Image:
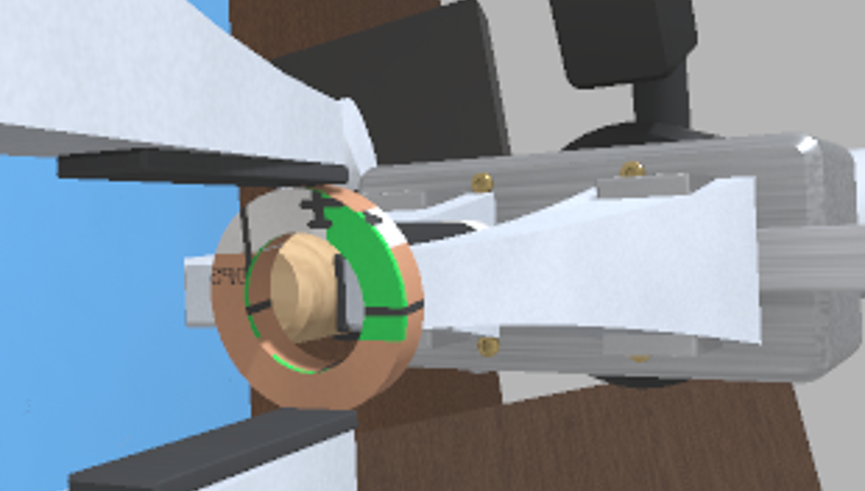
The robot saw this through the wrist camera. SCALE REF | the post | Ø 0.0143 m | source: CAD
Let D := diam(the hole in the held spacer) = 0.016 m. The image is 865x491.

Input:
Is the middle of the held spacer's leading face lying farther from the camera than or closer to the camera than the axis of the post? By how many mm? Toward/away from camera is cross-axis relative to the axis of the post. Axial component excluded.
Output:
closer, 11.7 mm

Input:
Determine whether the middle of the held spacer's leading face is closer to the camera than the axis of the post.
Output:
yes

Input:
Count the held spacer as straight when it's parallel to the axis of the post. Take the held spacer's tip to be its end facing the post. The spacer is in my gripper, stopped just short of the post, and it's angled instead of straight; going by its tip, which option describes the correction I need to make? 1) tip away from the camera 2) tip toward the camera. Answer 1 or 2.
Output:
1

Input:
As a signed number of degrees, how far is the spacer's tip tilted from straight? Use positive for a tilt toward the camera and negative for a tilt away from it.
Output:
+3.7°

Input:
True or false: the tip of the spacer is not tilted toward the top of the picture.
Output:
False

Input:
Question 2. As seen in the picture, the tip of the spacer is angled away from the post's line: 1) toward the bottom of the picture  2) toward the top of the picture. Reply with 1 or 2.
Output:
2

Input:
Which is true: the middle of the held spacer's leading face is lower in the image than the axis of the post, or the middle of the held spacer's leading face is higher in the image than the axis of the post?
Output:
lower

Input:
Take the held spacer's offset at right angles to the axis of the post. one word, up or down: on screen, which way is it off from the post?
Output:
down

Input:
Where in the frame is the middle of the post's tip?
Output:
(258, 292)

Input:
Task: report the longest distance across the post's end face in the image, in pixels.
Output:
95 px

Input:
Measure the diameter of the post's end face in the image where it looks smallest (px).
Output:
79 px

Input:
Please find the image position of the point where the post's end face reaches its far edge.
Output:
(219, 297)

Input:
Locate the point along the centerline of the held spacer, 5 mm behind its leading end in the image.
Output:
(302, 303)

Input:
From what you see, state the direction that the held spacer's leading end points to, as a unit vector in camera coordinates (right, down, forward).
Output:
[0.46, -0.14, 0.88]

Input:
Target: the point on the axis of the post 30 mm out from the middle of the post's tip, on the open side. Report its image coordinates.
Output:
(82, 313)

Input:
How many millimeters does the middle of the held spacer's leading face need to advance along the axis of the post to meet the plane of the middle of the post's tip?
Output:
3.4 mm

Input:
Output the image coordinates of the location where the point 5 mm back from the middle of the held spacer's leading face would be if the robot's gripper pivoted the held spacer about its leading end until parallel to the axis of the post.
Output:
(303, 297)

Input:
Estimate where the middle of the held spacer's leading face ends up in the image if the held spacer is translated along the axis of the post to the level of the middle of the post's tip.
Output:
(341, 292)

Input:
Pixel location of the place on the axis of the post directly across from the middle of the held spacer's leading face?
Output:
(242, 294)

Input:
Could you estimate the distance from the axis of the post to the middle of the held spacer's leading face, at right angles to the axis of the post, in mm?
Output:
11.8 mm
